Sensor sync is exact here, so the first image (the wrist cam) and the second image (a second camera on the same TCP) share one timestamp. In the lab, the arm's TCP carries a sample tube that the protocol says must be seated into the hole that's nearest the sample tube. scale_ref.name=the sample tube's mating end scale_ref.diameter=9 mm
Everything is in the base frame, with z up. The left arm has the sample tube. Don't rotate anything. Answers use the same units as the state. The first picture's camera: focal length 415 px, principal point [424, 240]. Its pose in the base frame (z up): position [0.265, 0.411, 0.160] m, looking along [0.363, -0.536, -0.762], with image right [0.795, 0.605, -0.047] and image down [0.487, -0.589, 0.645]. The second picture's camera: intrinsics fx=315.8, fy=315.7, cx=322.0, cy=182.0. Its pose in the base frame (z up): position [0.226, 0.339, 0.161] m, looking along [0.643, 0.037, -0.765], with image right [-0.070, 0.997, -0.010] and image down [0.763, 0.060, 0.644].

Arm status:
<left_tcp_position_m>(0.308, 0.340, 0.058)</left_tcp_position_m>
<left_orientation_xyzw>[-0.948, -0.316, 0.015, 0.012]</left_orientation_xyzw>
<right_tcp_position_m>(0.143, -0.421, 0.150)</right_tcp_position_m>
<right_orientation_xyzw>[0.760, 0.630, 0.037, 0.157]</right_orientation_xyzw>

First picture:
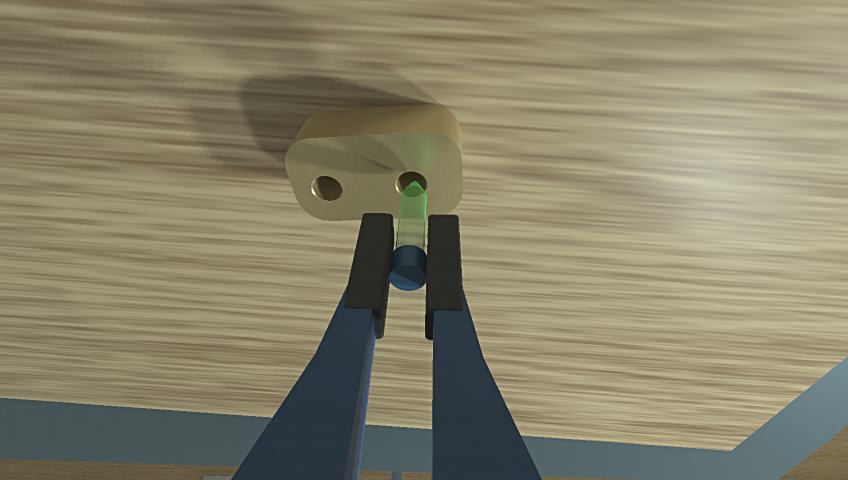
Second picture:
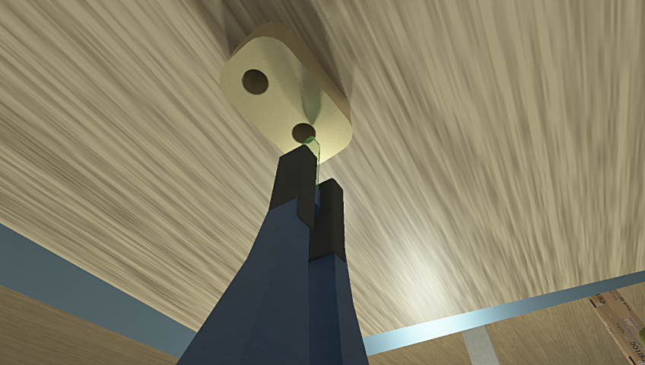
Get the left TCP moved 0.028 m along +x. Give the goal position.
(0.336, 0.340, 0.058)
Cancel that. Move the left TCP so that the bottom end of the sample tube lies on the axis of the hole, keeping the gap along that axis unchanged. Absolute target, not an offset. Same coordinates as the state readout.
(0.309, 0.336, 0.058)
